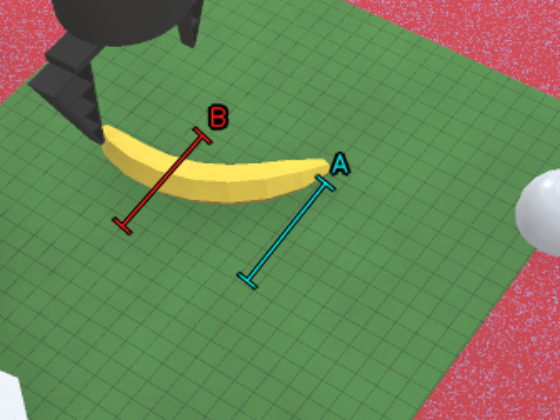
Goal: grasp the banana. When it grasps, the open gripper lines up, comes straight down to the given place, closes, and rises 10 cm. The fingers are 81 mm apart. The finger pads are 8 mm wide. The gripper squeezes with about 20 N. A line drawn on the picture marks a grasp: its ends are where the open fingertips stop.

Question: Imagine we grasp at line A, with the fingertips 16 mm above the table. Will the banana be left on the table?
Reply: Yes
